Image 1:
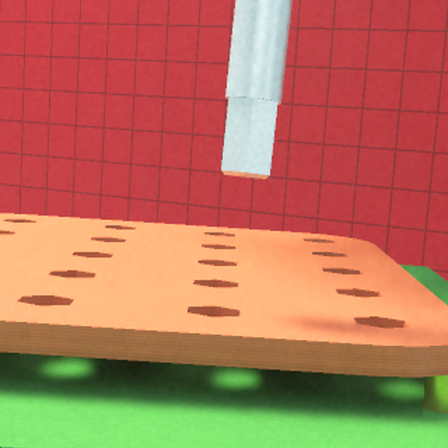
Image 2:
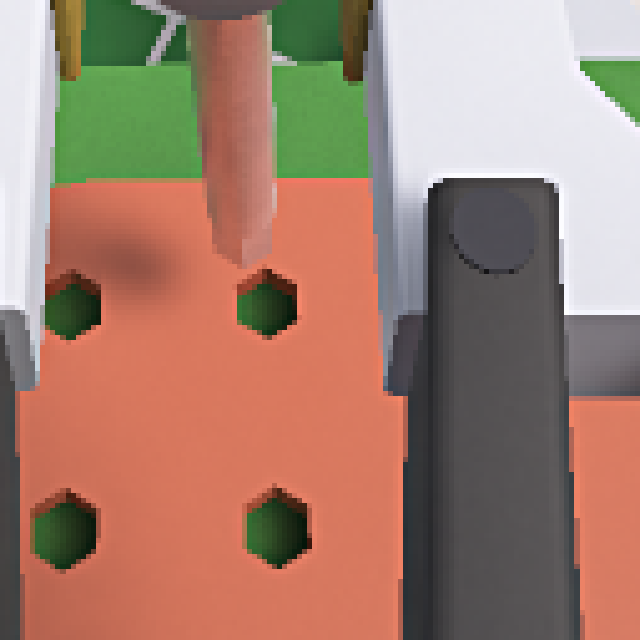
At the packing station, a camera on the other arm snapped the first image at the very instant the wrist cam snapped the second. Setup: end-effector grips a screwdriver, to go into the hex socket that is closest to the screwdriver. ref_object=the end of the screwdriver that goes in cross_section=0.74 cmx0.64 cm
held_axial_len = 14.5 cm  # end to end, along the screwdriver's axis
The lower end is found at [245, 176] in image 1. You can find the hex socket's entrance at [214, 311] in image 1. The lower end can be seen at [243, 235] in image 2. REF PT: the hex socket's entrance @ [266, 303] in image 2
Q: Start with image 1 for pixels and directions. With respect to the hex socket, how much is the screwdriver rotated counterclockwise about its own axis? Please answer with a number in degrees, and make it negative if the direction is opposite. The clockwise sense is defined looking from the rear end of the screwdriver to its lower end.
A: -1
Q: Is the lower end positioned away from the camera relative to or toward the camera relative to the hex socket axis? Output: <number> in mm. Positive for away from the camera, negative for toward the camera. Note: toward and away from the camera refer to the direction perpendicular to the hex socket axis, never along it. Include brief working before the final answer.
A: Image 1: lower end at [245, 176], hex socket at [214, 311]
Image 2: lower end at [243, 235], hex socket at [266, 303]
Let g be the gap along the axis, d the offset away from image 1's camera, and s the offset to the right in image 1
s ≈ 3.0 mm
In image 1 it looks 18.1 mm out along the axis: 0.98 g + 0.19 d = 18.1
In image 2 it looks 6.4 mm out along the axis: 0.37 g - 0.93 d - 0.09 s = 6.4
Solving: g = 18.4 mm, d = 0.2 mm
=> 0.2
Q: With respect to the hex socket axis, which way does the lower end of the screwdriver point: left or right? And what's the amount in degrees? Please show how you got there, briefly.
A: Lower end at [245, 176]
10 mm back along its center line: [253, 100]
If it were straight, that would be at [250, 100]
The difference has a component of 3.1 px right
At about 7.61 px/mm, that's 3.1 / 7.61 = 0.4 mm
Its rear end leans asin(0.4 / 10) = 2° that way, so its lower end points left
=> left, 2°
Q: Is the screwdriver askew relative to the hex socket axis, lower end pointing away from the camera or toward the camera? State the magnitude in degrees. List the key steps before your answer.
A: If it were straight, the screwdriver would be seen about 87° from end-on
It's seen about 92° from end-on
Its rear end leans 92 - 87 = 5° away from the camera, so its lower end points toward the camera
=> toward, 5°
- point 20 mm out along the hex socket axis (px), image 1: [223, 163]
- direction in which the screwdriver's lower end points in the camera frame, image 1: [-0.11, 0.99, 0.09]
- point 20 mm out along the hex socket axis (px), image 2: [270, 228]
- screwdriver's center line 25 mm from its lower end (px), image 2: [237, 147]
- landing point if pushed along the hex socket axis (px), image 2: [241, 304]
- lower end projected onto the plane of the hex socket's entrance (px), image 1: [235, 312]
